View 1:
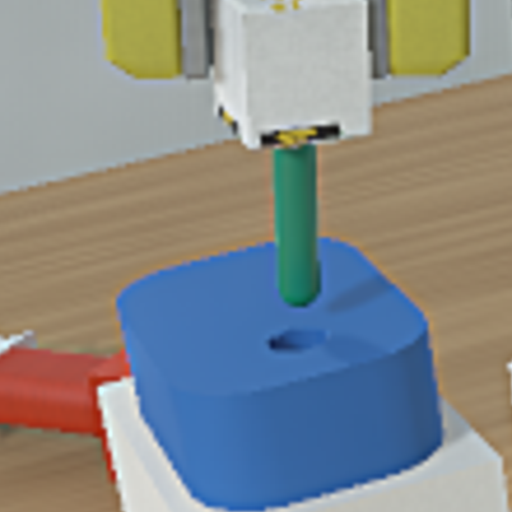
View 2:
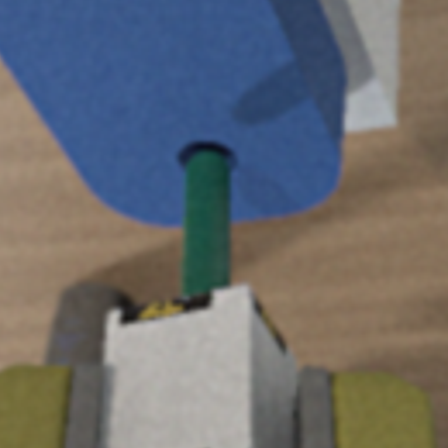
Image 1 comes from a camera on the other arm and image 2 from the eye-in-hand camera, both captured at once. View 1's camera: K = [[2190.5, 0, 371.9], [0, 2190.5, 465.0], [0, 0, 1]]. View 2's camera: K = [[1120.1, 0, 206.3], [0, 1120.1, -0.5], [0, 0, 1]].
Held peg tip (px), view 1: (300, 305)
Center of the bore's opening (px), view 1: (298, 339)
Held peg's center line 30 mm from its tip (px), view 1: (288, 16)
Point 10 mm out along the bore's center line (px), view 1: (281, 247)
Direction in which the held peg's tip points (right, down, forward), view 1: [0.02, 0.89, 0.45]
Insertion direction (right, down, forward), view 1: [0.15, 0.89, 0.44]
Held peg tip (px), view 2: (208, 156)
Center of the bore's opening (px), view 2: (208, 161)
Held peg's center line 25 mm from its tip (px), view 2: (203, 400)
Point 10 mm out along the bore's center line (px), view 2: (193, 244)
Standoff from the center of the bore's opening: 2.2 mm
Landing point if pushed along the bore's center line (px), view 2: (211, 139)
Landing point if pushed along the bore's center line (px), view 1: (303, 325)
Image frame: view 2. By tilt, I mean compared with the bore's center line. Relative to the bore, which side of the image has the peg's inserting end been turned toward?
Left
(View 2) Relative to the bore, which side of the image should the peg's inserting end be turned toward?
Right
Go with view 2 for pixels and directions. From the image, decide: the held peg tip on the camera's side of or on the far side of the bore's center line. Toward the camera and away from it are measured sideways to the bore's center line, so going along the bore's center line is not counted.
Camera's side
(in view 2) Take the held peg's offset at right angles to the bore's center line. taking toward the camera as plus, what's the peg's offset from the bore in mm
+3.4 mm
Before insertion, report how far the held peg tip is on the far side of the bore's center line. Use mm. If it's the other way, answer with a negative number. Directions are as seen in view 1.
3.3
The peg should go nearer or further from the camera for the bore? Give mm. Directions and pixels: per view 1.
Nearer, 3.3 mm.
